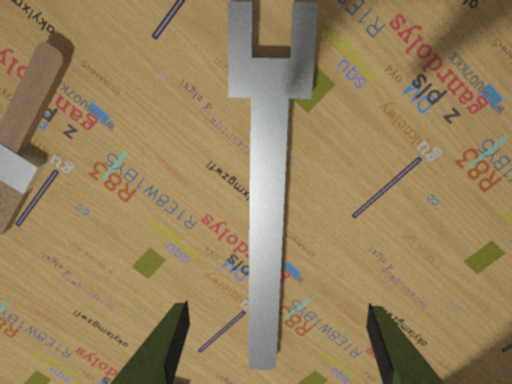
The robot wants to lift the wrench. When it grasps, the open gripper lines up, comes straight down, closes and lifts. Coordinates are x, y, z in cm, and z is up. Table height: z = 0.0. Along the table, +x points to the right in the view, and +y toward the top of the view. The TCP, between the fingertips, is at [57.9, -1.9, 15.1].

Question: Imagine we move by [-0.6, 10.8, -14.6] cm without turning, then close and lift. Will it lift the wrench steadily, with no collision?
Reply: No.

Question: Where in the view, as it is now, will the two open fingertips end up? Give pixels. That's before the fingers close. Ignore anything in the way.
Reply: [217, 15] and [326, 12]

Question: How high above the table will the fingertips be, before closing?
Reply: 0.5 cm
